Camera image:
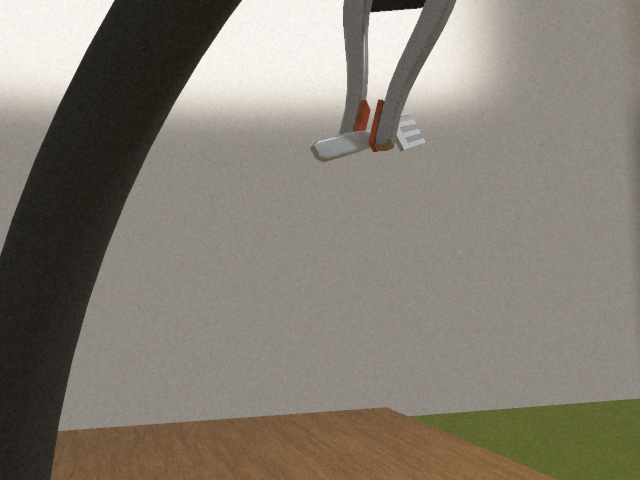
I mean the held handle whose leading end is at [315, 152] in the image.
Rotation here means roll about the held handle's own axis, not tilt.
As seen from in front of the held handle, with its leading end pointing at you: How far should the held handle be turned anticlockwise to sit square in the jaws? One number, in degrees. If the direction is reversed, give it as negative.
-27.8
